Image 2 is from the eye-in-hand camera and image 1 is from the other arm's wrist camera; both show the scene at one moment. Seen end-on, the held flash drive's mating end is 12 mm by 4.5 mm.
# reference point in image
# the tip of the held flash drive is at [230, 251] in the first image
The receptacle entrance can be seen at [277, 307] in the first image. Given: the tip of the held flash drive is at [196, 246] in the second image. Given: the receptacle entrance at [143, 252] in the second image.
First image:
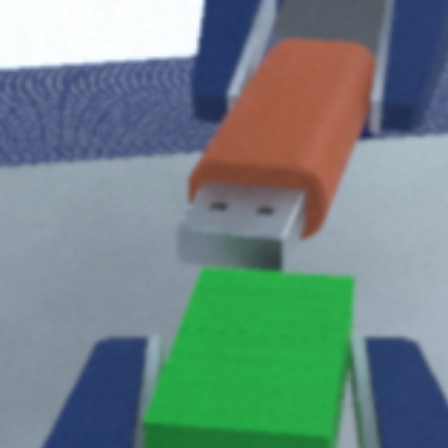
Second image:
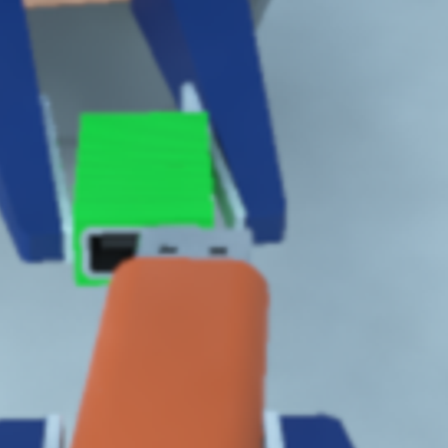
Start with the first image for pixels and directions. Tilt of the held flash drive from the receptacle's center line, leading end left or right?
Left
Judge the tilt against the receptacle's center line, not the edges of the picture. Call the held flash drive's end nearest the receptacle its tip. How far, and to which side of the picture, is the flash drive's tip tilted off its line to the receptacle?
4° to the left
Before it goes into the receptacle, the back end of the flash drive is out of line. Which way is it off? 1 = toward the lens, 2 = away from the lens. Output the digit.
1
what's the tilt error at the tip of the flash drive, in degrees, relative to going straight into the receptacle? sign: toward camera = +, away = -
-3°
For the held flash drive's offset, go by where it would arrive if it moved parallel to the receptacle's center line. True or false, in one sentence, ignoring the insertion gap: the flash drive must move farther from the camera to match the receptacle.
True, it must move farther from the camera.
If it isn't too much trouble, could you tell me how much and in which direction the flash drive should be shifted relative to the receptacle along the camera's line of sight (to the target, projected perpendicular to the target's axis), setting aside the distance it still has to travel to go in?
1.9 mm away from the camera
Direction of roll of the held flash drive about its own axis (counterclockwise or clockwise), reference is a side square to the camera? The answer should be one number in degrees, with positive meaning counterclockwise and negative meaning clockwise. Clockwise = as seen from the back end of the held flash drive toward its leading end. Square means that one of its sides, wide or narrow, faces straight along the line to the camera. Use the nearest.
-25
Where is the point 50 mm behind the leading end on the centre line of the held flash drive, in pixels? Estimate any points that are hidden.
[316, 82]
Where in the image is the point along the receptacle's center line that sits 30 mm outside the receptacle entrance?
[307, 192]
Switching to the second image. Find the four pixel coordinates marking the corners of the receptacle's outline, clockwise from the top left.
[87, 233], [199, 231], [199, 271], [89, 273]
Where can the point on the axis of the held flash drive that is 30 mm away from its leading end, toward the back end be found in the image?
[175, 390]
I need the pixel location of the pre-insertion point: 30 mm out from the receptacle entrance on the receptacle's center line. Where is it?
[142, 401]
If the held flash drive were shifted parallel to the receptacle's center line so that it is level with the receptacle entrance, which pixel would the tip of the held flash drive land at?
[195, 223]
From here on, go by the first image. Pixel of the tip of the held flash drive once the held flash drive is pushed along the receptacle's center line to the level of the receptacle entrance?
[222, 273]
